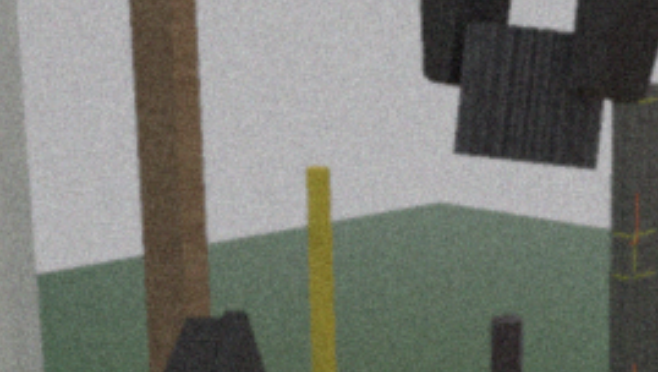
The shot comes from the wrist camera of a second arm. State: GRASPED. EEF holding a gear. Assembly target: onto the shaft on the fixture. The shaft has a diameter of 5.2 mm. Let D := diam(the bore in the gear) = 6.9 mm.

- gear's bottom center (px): [524, 162]
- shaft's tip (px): [506, 318]
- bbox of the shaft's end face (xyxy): [490, 314, 523, 323]
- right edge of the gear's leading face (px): [589, 169]
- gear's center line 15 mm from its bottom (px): [535, 63]
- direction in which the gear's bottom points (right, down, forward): [-0.11, 0.99, 0.06]
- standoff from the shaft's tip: 24.5 mm
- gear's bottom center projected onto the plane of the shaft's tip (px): [524, 318]
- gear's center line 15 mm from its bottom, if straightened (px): [524, 62]
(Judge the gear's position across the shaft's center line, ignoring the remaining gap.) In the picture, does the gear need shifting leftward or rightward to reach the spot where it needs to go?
It needs shifting leftward.
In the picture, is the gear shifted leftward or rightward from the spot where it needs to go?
It's shifted rightward.
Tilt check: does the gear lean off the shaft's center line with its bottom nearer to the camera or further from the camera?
nearer
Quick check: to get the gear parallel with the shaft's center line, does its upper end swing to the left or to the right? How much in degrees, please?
left, 6°
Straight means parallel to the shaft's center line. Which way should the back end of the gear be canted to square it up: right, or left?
It should be canted left.
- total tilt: 10°
